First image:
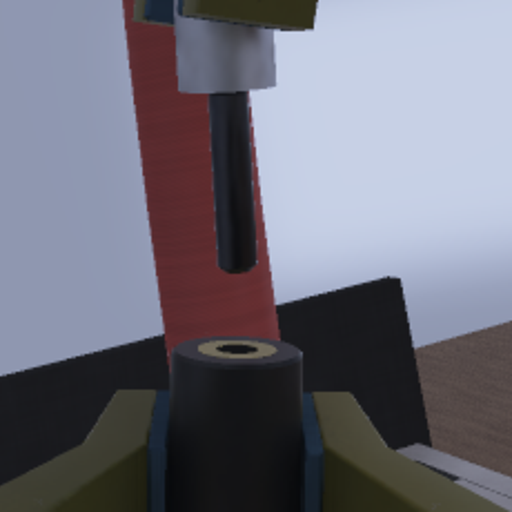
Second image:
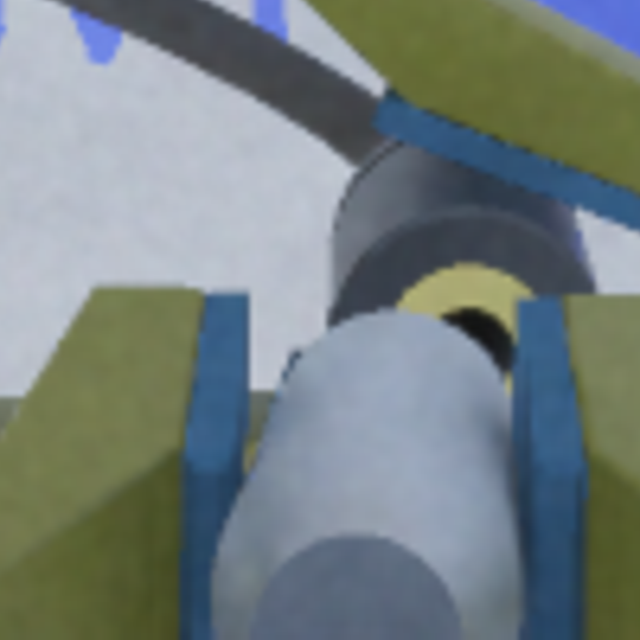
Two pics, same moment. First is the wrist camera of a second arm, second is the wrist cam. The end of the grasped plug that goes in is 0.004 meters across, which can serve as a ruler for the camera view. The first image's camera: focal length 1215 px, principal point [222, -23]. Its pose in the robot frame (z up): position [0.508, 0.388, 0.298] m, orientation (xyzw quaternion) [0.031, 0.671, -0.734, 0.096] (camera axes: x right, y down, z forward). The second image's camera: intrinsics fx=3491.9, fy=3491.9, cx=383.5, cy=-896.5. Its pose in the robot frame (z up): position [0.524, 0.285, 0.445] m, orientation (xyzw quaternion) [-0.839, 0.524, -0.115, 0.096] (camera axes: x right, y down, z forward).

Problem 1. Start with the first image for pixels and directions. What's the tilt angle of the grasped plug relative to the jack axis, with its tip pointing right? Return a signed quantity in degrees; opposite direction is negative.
4

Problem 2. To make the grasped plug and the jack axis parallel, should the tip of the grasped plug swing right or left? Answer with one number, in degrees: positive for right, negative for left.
-4

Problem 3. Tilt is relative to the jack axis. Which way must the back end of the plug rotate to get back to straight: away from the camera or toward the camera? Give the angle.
Away from the camera, 4°

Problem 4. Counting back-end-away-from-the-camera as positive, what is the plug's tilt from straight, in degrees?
-4 degrees

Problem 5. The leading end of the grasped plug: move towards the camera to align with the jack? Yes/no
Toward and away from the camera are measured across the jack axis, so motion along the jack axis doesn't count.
no
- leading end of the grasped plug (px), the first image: [237, 270]
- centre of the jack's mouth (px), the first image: [237, 349]
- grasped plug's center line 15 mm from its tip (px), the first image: [229, 118]
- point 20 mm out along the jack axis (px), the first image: [241, 149]
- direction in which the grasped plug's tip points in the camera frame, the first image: [0.06, 1.00, -0.01]
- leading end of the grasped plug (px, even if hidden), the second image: [406, 371]
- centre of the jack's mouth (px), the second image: [469, 354]
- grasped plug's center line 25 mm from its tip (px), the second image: [388, 472]
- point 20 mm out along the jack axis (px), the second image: [484, 475]
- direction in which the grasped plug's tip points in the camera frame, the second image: [0.03, 0.20, 0.98]
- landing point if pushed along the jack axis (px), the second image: [404, 326]
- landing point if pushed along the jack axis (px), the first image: [236, 357]

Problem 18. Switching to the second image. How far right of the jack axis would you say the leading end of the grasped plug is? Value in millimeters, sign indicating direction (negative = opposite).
-3.0

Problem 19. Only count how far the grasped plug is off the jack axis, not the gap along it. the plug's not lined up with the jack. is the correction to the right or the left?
to the right
